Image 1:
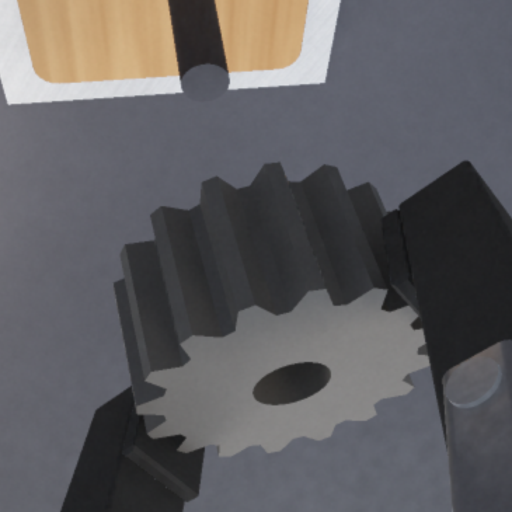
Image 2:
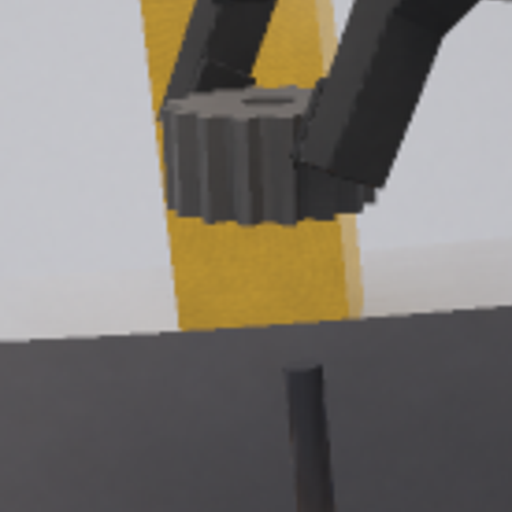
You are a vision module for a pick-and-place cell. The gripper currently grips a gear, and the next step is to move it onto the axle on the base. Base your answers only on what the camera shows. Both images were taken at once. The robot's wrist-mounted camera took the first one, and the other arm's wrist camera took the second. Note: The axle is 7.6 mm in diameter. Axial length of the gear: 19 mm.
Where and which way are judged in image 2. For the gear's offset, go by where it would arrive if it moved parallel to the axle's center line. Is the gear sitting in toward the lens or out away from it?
in
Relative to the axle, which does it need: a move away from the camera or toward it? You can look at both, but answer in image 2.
away
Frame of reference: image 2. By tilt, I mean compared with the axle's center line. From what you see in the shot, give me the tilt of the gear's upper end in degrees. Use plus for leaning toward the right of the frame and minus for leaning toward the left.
4°
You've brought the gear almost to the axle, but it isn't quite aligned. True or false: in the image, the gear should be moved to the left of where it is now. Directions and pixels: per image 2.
False
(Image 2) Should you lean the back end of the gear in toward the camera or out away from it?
away
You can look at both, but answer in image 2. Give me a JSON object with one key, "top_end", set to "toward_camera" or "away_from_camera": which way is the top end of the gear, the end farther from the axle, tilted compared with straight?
{"top_end": "toward_camera"}
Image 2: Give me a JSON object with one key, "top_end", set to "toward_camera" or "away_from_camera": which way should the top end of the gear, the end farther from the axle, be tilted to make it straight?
{"top_end": "away_from_camera"}
